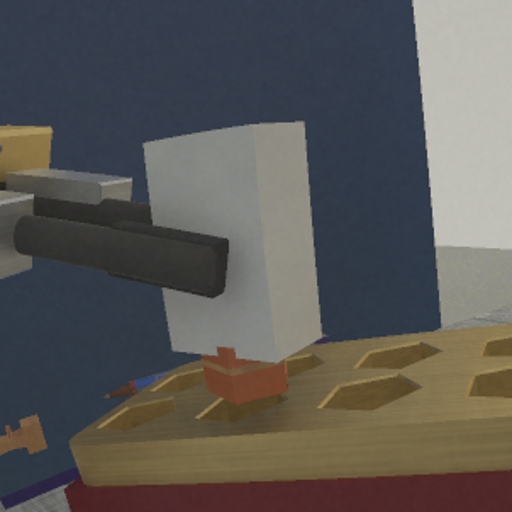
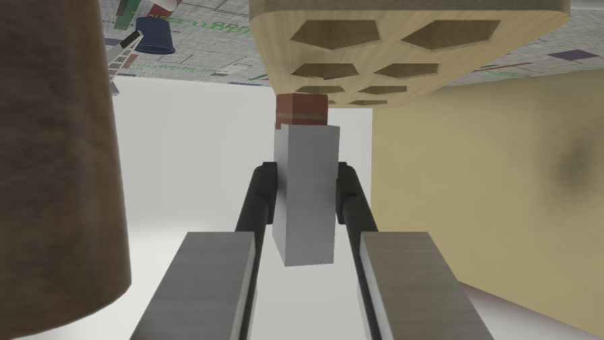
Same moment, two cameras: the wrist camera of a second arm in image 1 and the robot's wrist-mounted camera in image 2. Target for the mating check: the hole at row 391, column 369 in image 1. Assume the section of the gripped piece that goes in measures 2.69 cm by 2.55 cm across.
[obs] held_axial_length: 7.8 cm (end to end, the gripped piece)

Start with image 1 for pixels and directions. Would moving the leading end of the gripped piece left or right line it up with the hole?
Right
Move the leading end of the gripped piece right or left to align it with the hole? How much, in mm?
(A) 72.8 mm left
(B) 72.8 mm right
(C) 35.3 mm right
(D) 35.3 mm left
C
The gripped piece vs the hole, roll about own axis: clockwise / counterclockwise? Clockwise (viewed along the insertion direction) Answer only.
Clockwise
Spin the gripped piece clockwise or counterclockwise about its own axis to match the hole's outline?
Counterclockwise
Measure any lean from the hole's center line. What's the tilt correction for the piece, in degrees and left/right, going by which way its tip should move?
6° right
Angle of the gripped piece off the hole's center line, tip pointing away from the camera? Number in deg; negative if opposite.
5
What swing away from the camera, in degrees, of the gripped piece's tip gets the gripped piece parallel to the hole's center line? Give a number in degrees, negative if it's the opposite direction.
-5
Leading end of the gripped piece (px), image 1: (251, 386)
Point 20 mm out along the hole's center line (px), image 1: (357, 329)
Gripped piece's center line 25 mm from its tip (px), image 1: (241, 309)
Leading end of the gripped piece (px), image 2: (304, 94)
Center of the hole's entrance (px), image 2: (320, 91)
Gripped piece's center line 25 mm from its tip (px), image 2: (303, 146)
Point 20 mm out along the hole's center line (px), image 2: (320, 125)
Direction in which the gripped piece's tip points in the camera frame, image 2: [0.03, -0.99, -0.15]
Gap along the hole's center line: 8.5 mm
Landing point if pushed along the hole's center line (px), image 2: (304, 77)
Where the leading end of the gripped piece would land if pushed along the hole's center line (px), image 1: (258, 412)
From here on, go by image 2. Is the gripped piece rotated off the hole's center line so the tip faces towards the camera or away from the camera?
Towards
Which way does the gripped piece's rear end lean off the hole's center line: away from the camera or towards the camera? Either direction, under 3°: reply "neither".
Away
